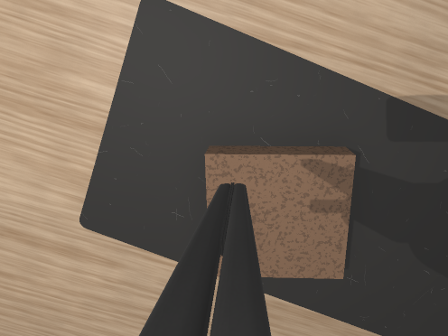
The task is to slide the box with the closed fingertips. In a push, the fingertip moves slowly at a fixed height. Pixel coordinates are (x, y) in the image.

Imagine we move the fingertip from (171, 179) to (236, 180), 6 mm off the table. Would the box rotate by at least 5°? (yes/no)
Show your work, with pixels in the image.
In the image, it goes mostly right.
The center of mass is at (276, 212). Projected to the push's height, it's at (275, 208).
The push's line passes above the center of mass.
Pushing right, above the center of mass, turns it clockwise.
Answer: yes
